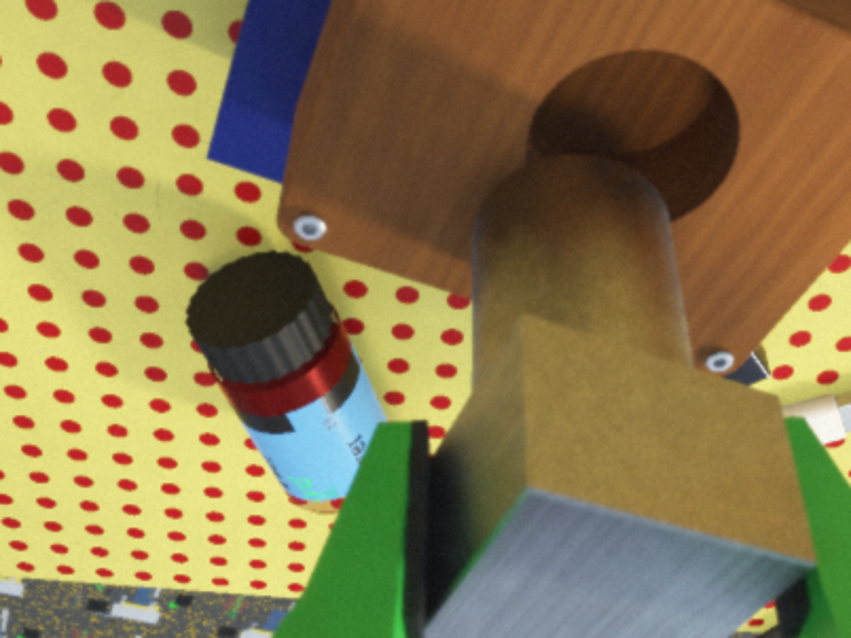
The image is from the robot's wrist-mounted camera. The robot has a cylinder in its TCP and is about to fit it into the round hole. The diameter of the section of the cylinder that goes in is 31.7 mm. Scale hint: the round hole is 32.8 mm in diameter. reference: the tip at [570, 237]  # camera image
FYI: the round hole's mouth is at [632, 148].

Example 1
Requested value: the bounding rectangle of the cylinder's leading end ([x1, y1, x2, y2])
[472, 154, 668, 309]
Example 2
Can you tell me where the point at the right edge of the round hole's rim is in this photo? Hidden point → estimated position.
[740, 132]
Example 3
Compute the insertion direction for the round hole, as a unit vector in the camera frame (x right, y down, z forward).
[-0.01, -0.79, 0.62]
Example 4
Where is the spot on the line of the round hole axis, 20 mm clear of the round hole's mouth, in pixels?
[644, 232]
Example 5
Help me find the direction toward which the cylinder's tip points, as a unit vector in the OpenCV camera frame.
[-0.01, -0.79, 0.62]
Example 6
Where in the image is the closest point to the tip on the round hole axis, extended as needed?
[634, 163]
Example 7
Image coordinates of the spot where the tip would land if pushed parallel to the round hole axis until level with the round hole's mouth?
[569, 221]
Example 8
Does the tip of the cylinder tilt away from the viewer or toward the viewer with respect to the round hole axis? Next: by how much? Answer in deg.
away, 0.1 deg
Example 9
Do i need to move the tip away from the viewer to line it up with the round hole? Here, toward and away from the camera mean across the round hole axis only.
no
